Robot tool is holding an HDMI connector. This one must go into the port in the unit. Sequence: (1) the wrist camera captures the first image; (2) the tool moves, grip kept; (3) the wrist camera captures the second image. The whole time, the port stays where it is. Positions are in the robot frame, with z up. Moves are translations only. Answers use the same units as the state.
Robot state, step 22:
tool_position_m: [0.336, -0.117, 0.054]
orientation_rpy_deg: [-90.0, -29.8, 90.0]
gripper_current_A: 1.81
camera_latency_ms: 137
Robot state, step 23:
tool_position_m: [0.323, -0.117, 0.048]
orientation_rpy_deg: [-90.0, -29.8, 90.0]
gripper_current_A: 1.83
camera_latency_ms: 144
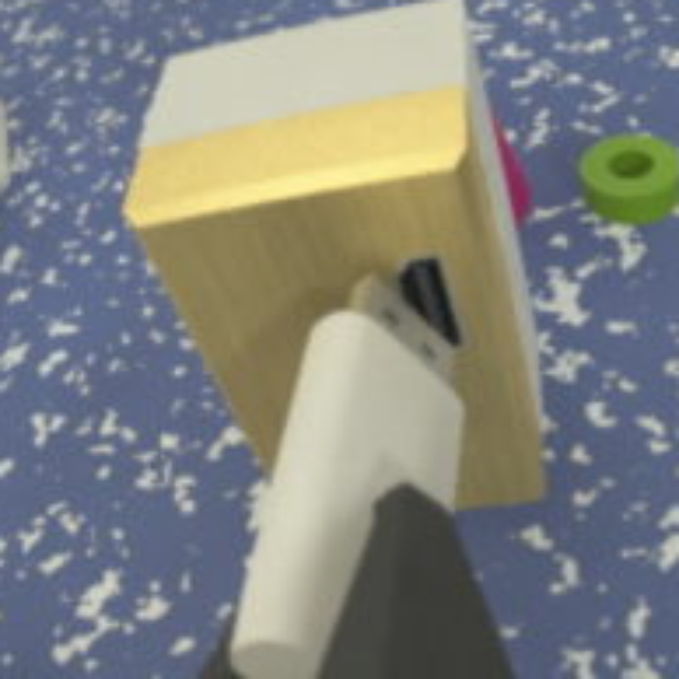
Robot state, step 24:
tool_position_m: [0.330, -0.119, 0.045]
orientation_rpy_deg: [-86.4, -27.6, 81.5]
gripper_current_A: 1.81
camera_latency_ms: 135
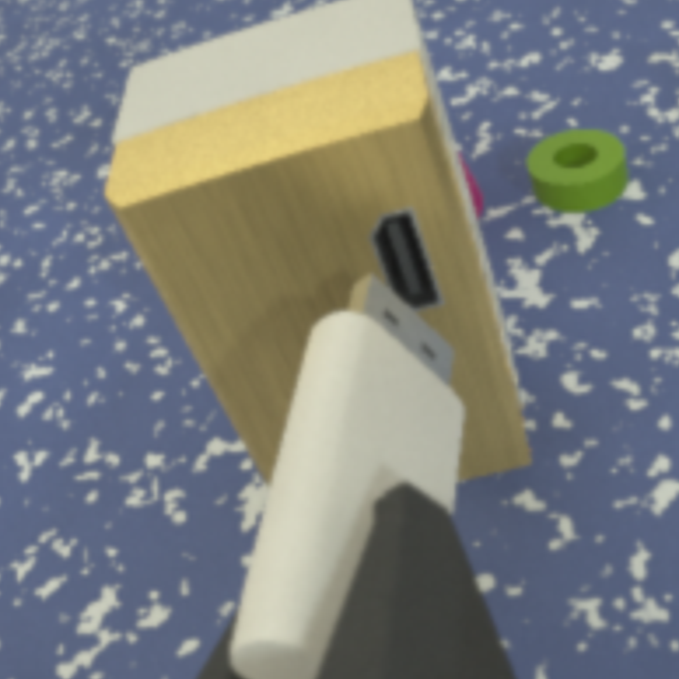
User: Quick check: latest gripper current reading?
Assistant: 1.81 A
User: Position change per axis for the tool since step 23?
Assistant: [0.007, -0.002, -0.003]
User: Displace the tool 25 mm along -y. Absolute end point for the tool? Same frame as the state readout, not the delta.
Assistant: [0.330, -0.144, 0.045]
